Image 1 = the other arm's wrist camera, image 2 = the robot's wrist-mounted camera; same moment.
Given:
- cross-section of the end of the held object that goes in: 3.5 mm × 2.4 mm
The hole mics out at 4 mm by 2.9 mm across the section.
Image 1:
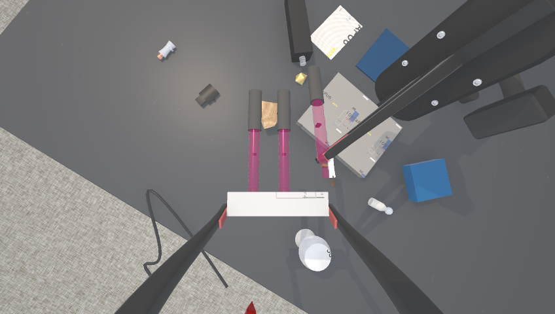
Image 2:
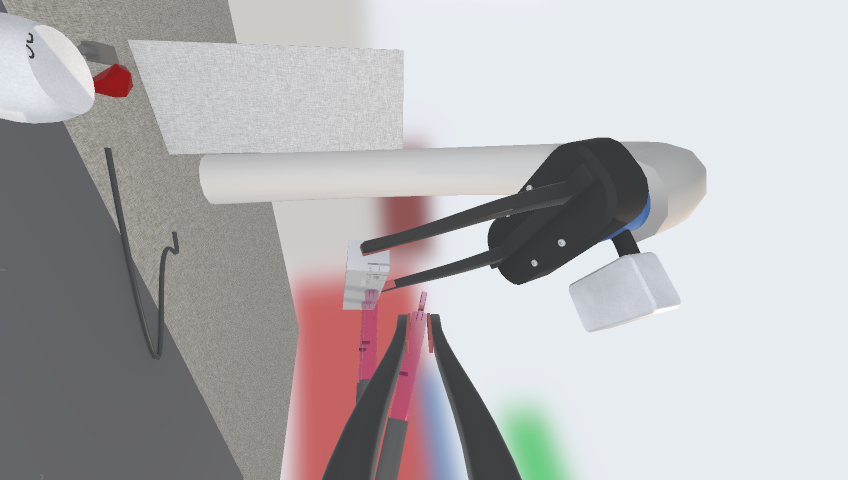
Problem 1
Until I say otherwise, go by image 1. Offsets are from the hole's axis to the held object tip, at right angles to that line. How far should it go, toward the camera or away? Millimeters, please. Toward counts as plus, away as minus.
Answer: -23.0 mm
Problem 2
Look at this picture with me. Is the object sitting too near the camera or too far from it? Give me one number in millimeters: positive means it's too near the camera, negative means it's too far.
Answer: +23.0 mm
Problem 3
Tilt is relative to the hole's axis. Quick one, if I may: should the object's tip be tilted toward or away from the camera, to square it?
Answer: Away
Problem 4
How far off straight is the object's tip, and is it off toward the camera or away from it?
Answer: 13°, toward the camera
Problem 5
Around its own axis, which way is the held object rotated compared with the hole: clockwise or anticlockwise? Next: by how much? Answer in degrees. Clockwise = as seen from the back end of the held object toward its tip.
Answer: Hard to tell from this view: probably between 8° anticlockwise and 55° anticlockwise. I'd look again from closer, or from another side.
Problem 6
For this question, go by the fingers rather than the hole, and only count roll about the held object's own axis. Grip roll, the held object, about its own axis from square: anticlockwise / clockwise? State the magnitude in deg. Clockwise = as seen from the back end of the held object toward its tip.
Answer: Can't tell exactly from this view: probably between 11° clockwise and 36° anticlockwise. I'd look again from closer, or from another side.
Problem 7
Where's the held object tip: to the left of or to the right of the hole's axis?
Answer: right
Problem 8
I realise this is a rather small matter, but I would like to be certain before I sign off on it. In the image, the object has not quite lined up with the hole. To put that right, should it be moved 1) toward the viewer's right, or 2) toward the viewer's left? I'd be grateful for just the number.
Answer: 2
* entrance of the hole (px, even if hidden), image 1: [315, 192]
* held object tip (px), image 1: [325, 178]
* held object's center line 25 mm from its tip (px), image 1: [321, 141]
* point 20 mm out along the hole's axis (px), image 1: [314, 164]
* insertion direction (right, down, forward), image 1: [0.00, 0.98, -0.18]
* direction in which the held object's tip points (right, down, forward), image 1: [0.02, 0.91, -0.41]
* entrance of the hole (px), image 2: [376, 277]
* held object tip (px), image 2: [424, 292]
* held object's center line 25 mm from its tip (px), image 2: [414, 343]
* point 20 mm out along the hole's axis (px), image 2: [375, 317]
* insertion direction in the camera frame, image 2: [-0.03, -0.89, 0.45]
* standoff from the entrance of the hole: 7.8 mm
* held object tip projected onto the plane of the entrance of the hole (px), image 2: [423, 277]
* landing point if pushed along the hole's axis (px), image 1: [326, 191]
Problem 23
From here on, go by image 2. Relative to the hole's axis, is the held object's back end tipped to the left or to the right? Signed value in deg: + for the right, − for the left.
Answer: -13
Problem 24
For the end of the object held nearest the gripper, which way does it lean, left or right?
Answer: left
